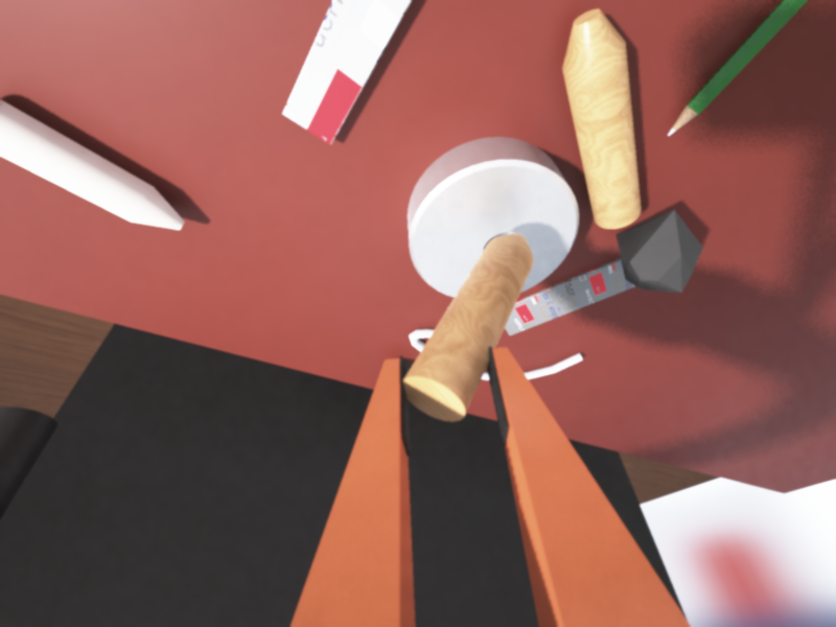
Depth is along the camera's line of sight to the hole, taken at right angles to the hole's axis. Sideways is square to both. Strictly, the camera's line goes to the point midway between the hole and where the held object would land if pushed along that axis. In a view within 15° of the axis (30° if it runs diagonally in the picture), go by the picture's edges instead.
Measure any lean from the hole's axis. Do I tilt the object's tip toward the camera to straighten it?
Yes.
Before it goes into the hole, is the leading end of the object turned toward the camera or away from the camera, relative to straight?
away
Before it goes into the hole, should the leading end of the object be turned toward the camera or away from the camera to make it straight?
toward
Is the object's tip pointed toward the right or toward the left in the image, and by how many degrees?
Toward the right, 27°
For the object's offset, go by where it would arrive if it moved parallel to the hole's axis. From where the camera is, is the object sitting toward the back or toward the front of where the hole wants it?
front
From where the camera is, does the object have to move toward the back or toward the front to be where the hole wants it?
back
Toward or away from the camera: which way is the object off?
Toward the camera
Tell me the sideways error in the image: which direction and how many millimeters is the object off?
Right, 7.4 mm
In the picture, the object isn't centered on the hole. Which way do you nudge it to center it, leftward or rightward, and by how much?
Leftward, 7.4 mm
